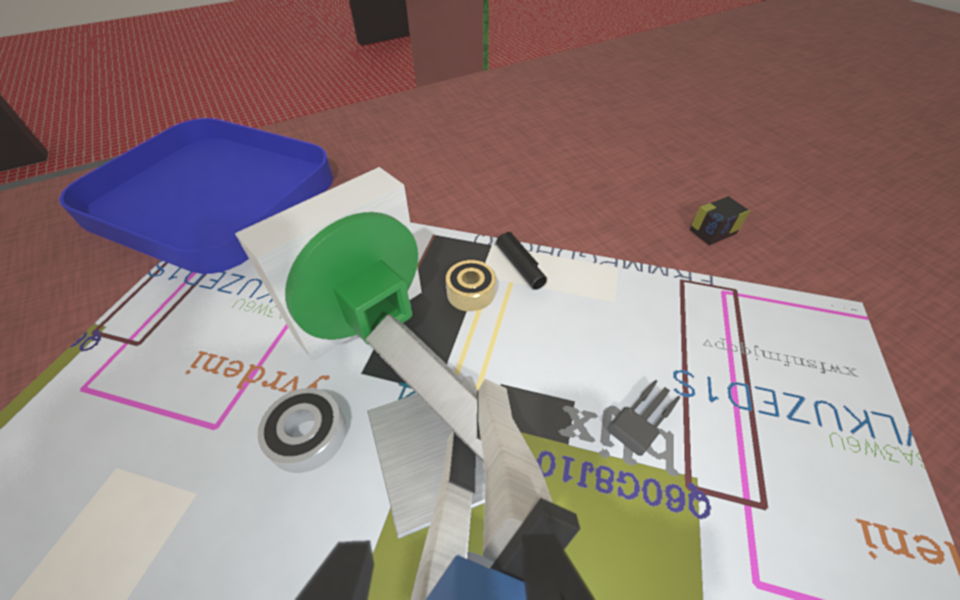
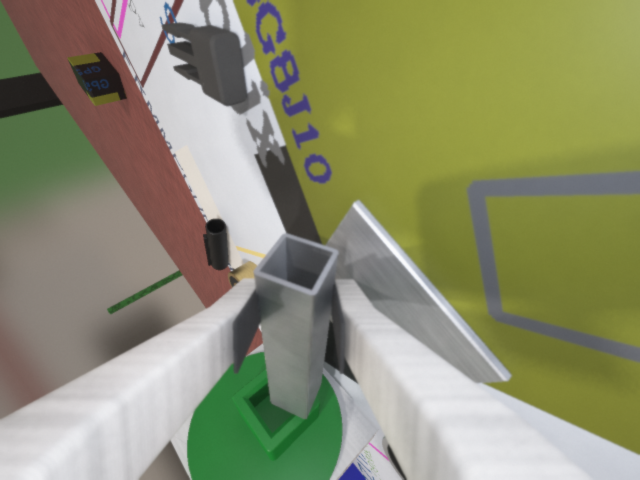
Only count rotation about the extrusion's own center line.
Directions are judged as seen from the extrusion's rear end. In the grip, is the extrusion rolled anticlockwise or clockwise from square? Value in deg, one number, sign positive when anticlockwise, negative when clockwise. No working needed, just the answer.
-23

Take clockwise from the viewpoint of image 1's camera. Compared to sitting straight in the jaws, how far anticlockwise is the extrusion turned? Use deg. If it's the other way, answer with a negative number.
-23

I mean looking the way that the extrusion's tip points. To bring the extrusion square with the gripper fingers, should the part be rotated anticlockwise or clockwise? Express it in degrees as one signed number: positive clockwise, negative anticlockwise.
-23

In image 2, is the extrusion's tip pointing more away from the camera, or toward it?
away

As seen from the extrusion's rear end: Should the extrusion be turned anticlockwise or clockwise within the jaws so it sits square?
anticlockwise
